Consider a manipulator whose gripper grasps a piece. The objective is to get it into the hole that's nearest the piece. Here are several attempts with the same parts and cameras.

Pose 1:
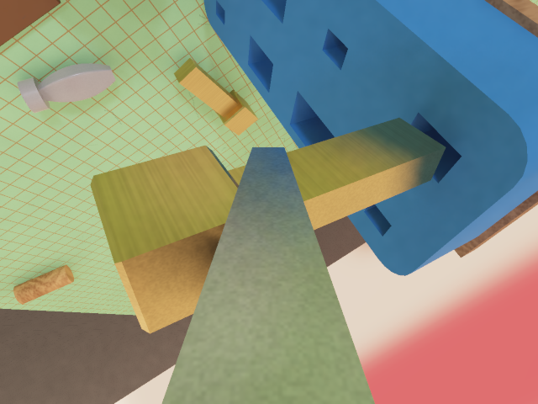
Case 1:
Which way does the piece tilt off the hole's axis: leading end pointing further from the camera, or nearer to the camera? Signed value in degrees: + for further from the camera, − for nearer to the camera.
3
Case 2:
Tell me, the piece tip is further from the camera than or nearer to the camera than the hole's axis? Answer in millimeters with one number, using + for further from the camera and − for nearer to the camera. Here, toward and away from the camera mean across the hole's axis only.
-1.9
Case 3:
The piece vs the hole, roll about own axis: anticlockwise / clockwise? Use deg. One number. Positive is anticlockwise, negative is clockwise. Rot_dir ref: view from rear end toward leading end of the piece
14
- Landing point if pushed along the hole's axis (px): (431, 141)
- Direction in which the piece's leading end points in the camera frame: [0.87, -0.31, 0.39]

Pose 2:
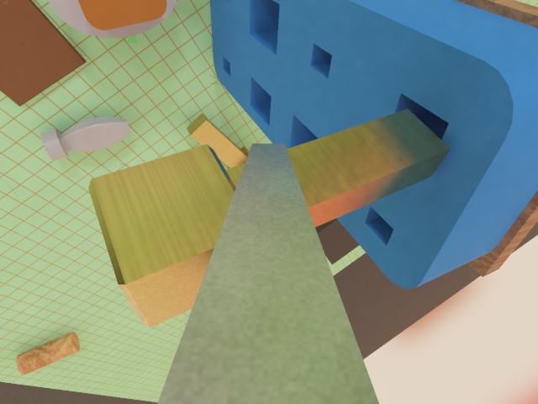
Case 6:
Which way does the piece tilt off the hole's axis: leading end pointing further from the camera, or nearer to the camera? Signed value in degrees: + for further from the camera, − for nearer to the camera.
0
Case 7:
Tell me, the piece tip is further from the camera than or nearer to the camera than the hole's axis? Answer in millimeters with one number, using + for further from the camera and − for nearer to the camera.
-1.9
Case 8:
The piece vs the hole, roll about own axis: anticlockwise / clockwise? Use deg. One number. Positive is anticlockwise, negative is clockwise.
-11
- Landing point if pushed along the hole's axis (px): (425, 141)
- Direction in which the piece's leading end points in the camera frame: [0.88, -0.33, 0.35]

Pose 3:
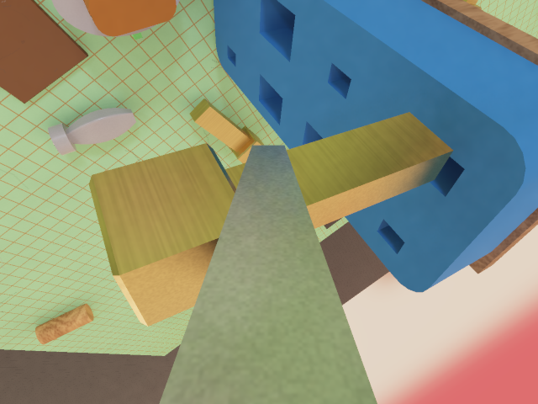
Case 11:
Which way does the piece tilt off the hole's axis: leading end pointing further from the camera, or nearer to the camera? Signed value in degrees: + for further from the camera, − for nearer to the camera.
-1
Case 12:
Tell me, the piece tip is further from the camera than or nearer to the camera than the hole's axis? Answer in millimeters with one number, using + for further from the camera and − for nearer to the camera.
-9.7
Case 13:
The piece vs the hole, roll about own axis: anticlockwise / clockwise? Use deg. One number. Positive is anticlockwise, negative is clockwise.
-1
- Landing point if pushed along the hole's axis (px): (451, 134)
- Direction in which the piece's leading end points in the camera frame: [0.89, -0.31, 0.33]

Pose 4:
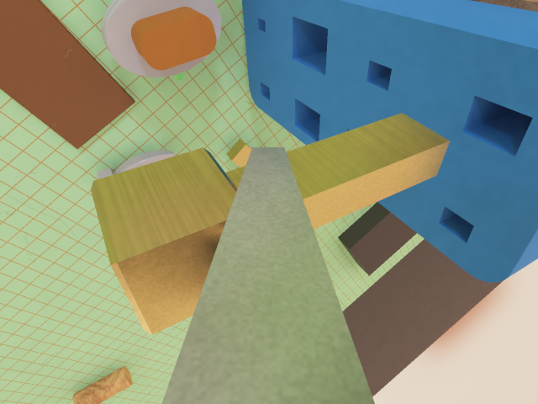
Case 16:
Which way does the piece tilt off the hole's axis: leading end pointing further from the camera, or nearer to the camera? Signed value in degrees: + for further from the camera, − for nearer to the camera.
0
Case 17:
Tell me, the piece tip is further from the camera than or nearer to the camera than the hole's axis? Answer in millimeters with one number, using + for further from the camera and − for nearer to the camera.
1.2
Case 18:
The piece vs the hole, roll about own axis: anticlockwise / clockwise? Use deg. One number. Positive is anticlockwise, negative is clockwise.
-3
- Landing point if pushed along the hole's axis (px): (486, 117)
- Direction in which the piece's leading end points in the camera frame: [0.88, -0.33, 0.35]

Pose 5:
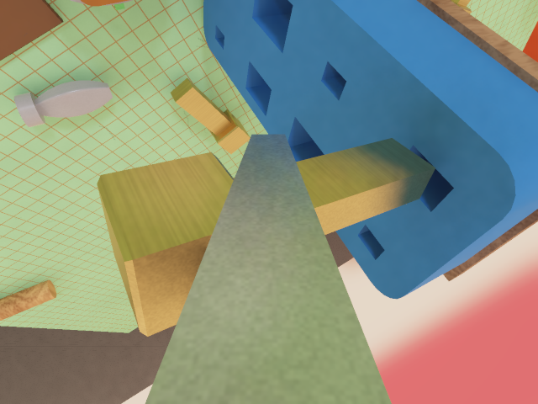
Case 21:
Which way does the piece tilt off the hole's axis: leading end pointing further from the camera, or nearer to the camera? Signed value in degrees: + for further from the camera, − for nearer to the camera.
4
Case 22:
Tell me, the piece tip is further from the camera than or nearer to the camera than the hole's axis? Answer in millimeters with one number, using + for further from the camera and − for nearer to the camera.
-2.5
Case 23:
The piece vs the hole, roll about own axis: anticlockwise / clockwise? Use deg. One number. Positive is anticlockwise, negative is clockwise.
13
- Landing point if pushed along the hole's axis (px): (422, 161)
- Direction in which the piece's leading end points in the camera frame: [0.86, -0.25, 0.45]

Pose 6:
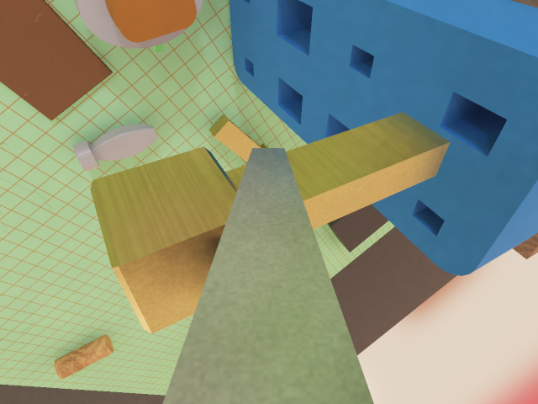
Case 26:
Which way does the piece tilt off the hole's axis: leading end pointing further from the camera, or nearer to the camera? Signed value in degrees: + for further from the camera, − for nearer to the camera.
0
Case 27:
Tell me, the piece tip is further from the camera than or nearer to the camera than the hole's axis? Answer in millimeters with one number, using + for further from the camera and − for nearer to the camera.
0.0
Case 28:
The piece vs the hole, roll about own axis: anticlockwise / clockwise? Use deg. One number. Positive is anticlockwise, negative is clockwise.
0
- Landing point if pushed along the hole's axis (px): (470, 123)
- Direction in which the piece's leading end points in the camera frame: [0.88, -0.33, 0.35]

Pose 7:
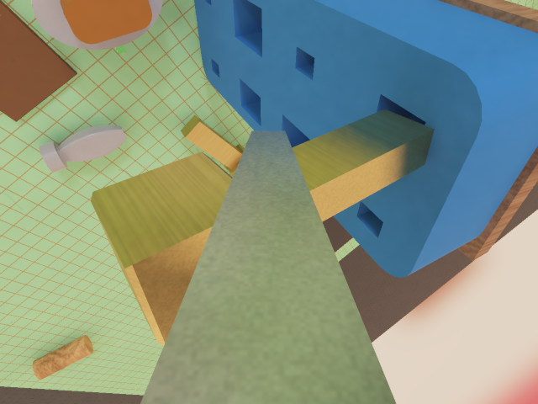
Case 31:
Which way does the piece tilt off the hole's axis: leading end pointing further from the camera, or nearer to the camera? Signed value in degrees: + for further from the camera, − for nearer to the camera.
6
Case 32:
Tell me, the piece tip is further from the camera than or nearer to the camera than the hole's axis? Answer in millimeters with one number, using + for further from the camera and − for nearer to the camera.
-2.9
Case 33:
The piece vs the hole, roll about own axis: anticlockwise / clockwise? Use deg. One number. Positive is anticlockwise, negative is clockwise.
7
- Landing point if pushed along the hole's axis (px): (407, 135)
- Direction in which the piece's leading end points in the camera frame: [0.81, -0.39, 0.43]

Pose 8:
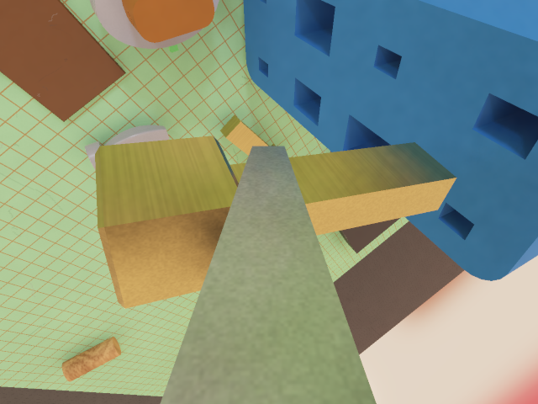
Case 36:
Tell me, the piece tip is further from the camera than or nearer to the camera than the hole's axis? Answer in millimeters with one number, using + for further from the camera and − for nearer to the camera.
5.6
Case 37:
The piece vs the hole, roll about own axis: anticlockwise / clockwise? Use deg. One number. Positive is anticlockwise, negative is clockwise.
0
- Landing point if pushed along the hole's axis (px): (494, 145)
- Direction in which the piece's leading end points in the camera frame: [0.93, -0.15, 0.34]
